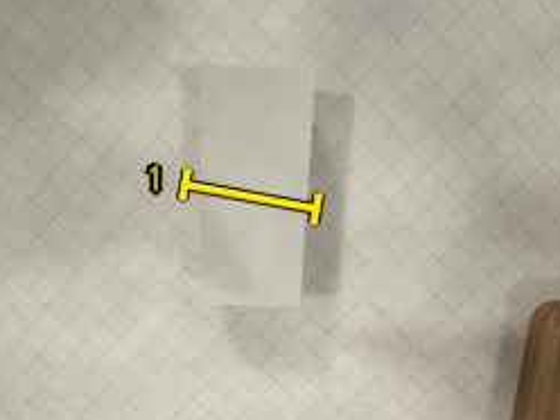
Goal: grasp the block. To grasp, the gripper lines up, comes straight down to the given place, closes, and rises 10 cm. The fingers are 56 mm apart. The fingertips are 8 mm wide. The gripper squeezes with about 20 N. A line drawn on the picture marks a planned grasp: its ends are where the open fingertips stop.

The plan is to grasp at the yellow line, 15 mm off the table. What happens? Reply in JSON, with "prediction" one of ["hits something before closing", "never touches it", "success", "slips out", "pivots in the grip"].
{"prediction": "success"}
